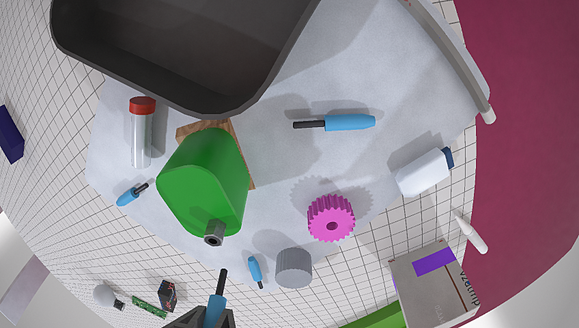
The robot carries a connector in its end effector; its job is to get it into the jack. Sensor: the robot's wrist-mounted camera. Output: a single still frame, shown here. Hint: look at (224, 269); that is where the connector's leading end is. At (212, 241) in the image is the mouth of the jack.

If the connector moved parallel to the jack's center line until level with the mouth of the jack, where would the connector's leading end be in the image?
(225, 262)
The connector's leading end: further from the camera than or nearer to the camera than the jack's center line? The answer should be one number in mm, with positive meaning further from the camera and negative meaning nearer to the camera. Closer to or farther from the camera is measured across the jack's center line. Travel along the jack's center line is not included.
+18.0
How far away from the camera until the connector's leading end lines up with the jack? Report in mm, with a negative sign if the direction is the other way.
-18.0
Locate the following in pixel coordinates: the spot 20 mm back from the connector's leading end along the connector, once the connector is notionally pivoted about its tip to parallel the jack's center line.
(218, 301)
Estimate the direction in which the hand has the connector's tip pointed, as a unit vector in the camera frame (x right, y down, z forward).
[0.03, -0.55, 0.83]
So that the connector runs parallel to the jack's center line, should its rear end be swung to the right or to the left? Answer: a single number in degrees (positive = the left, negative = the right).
-1
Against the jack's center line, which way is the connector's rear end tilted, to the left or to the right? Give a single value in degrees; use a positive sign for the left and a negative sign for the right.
+1
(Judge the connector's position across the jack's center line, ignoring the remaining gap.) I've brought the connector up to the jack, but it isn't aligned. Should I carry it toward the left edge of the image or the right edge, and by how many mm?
The left edge, 9.5 mm
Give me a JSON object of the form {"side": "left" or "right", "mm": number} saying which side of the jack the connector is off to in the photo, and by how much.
{"side": "right", "mm": 9.5}
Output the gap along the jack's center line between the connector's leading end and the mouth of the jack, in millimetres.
4.9 mm
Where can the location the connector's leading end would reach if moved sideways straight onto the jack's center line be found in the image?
(210, 248)
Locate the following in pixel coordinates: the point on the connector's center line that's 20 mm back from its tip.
(217, 301)
